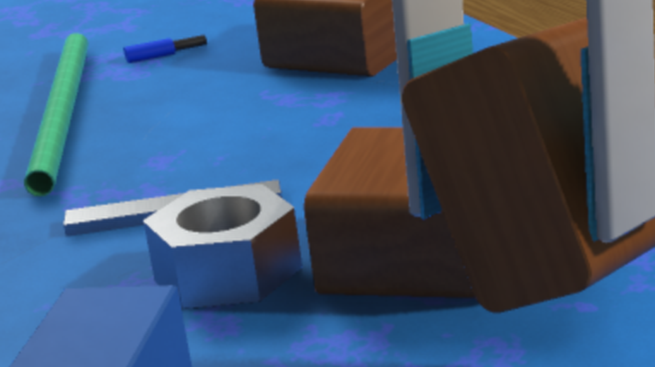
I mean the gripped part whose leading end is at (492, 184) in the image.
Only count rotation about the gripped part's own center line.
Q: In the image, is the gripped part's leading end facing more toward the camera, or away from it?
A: toward
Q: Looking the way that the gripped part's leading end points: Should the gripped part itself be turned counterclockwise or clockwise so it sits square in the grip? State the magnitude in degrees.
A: counterclockwise, 20.7°
